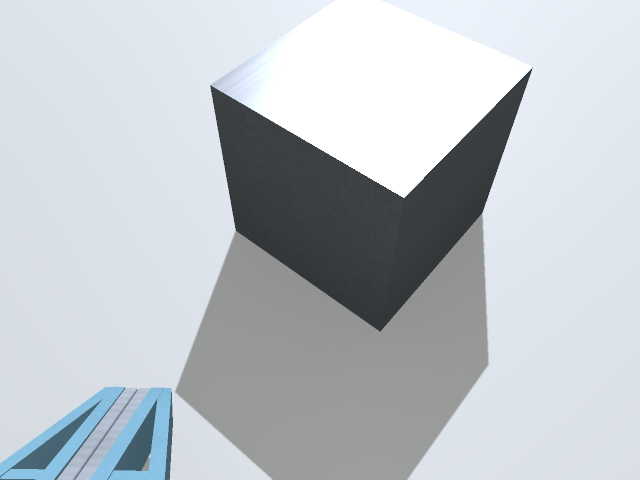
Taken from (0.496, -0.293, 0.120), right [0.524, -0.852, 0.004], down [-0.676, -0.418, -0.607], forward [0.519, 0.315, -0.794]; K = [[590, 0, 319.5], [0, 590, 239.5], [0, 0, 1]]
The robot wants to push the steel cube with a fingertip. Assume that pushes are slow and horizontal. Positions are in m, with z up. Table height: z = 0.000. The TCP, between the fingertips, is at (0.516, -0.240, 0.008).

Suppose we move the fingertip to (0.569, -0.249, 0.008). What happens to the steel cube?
It slides along with almost no turn.
